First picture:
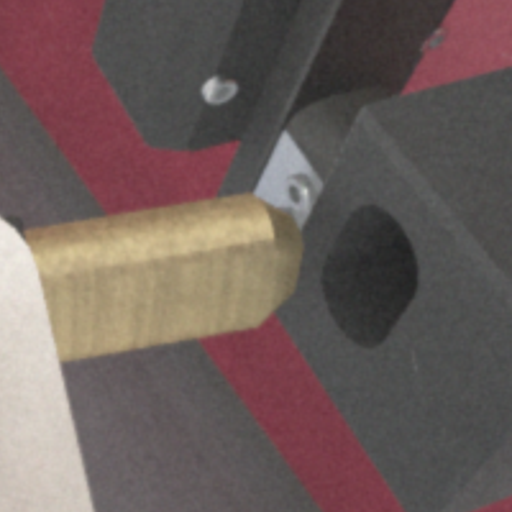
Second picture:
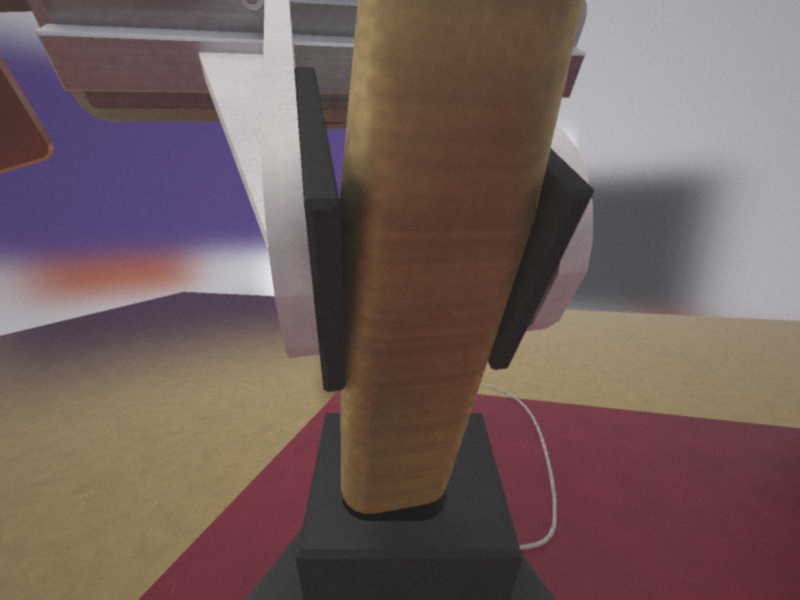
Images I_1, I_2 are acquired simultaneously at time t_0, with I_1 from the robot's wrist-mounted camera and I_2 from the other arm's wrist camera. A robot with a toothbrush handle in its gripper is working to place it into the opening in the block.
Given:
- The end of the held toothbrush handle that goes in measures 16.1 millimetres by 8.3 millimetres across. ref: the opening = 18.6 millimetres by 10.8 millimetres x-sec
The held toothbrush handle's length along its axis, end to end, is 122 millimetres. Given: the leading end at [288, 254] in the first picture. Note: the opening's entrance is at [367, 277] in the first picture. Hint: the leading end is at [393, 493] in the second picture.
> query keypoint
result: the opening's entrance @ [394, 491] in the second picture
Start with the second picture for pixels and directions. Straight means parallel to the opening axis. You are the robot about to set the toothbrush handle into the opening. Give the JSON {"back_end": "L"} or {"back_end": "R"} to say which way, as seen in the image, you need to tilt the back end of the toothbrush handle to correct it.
{"back_end": "L"}
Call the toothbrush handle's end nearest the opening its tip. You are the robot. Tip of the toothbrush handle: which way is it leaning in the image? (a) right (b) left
b
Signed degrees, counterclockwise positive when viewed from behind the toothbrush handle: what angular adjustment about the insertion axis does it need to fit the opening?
-12
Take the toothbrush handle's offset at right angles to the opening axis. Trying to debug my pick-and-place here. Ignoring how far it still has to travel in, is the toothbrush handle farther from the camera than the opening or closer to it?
Closer
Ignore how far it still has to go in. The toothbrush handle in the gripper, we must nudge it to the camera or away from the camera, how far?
Away from the camera, 5 mm.
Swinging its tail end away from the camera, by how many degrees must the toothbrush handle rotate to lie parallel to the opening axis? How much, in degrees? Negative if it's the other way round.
9
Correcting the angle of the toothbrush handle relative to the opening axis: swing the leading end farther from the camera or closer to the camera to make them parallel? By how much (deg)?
closer, 9°
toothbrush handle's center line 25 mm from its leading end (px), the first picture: [56, 294]
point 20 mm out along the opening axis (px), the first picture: [199, 331]
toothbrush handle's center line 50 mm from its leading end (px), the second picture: [443, 177]
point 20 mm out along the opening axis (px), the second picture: [395, 405]
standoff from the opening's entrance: 0.006 m
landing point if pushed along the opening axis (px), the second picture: [392, 519]
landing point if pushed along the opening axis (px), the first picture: [340, 238]
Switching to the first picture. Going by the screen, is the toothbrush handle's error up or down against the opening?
The error is up on the screen.
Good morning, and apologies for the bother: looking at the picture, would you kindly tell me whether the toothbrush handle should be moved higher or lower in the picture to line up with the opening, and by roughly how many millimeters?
Lower, by 5 mm
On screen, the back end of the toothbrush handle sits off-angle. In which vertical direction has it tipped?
Up
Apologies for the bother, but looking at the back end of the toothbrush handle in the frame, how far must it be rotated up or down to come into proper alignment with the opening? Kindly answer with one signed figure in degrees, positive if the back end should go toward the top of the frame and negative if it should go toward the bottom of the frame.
-7°
